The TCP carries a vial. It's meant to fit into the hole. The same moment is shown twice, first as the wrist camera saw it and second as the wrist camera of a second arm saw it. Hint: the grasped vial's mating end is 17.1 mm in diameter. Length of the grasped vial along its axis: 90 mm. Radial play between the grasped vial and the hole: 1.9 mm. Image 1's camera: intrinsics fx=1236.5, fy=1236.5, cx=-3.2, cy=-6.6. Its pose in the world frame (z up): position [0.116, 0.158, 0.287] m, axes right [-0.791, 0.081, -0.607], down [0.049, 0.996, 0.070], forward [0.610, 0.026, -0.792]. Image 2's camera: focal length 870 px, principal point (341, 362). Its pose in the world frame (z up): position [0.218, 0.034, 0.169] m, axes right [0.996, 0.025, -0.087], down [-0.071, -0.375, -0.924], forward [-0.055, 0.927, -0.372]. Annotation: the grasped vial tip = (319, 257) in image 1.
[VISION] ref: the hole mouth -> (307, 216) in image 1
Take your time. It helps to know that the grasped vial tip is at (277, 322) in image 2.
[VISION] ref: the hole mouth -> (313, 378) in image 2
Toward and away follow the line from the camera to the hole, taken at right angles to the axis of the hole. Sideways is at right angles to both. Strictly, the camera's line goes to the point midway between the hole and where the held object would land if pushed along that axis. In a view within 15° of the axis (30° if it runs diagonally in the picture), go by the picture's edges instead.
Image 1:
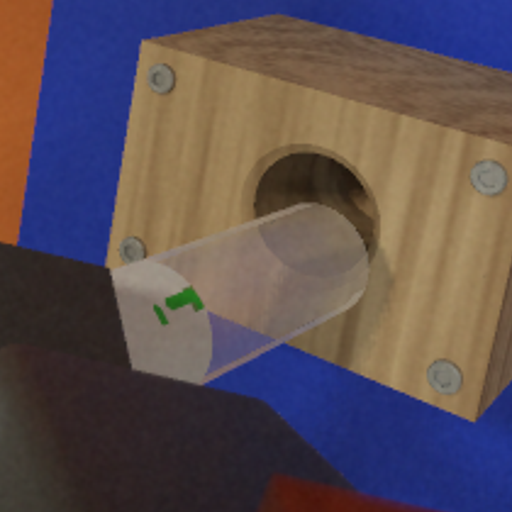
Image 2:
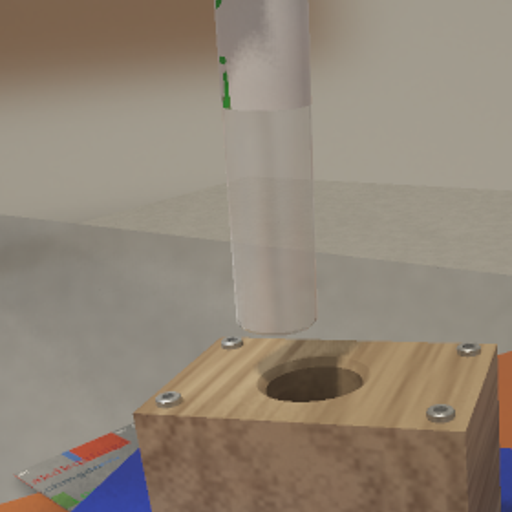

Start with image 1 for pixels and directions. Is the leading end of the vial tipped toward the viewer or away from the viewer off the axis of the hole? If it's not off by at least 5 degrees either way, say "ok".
ok
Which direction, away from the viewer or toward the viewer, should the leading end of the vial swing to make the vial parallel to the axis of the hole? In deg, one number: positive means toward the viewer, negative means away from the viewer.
-2.6
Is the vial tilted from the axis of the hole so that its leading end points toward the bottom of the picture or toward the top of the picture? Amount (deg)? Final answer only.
3.6 degrees down
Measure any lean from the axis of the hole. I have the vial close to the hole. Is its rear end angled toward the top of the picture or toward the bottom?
Top
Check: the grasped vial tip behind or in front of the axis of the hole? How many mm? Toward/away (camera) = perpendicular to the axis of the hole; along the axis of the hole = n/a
4 mm in front
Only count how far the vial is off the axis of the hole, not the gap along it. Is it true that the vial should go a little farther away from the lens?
Yes
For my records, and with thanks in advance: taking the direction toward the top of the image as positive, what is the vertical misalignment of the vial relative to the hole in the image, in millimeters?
-6 mm
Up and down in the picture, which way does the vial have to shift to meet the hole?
Up
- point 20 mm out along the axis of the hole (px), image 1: (254, 245)
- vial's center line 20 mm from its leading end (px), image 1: (252, 286)
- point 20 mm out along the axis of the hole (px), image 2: (304, 288)
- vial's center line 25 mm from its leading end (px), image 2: (271, 205)
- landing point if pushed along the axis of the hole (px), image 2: (283, 374)
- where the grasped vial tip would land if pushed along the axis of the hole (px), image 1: (348, 239)
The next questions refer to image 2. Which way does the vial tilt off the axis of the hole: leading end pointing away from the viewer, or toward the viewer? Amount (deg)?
2.2 degrees away
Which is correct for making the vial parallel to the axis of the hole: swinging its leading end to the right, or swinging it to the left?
right
